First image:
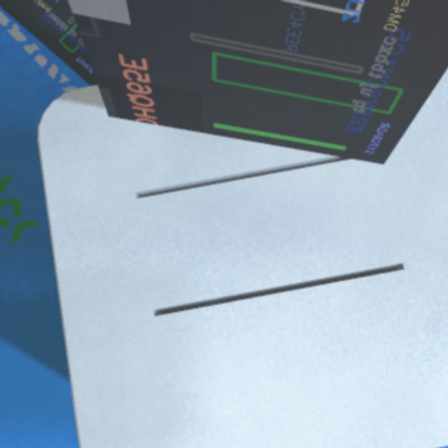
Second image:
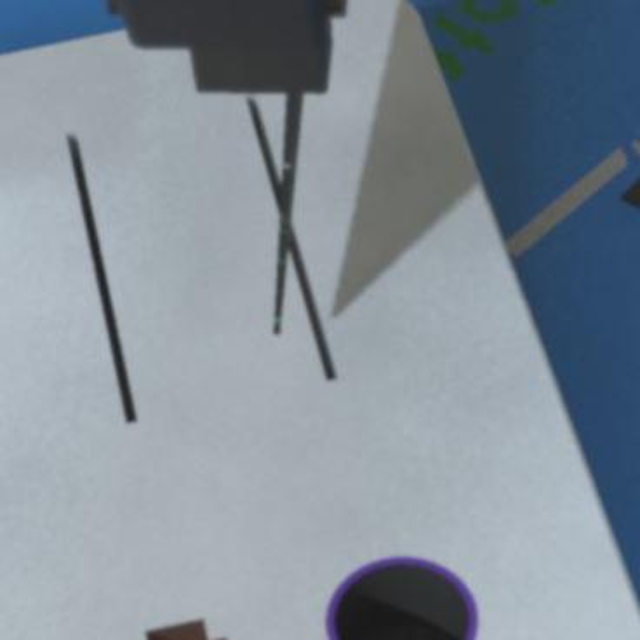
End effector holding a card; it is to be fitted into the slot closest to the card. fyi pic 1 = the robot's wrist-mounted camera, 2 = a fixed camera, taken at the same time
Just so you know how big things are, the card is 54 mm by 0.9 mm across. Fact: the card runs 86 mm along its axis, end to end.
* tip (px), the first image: (251, 140)
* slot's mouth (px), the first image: (257, 173)
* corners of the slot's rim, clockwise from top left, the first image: (138, 191), (374, 148), (375, 154), (139, 198)
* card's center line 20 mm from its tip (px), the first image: (260, 74)
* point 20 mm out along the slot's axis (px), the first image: (247, 132)
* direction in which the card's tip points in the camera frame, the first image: [-0.16, 0.22, 0.96]
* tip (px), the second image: (294, 158)
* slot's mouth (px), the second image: (289, 229)
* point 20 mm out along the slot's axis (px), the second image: (277, 122)
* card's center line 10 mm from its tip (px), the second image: (297, 112)
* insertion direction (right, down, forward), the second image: [0.10, 0.57, 0.81]
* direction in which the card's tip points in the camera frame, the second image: [-0.01, 0.43, 0.90]
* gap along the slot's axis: 13.3 mm
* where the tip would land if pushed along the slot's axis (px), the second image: (301, 228)
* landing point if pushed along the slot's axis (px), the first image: (257, 165)

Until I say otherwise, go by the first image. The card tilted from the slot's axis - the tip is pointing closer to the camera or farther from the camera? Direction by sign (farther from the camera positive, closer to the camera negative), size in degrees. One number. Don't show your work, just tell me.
-4

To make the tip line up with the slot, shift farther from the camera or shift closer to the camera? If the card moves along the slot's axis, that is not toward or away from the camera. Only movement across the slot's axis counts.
closer

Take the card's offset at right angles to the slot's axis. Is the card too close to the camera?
No.

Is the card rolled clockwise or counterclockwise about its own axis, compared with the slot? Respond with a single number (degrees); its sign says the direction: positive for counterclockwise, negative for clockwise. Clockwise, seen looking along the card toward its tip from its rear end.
-17

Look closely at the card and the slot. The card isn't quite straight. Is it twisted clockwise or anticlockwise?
clockwise

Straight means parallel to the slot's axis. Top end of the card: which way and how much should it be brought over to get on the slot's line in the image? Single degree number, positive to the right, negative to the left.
-11°

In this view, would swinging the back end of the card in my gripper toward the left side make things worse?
No
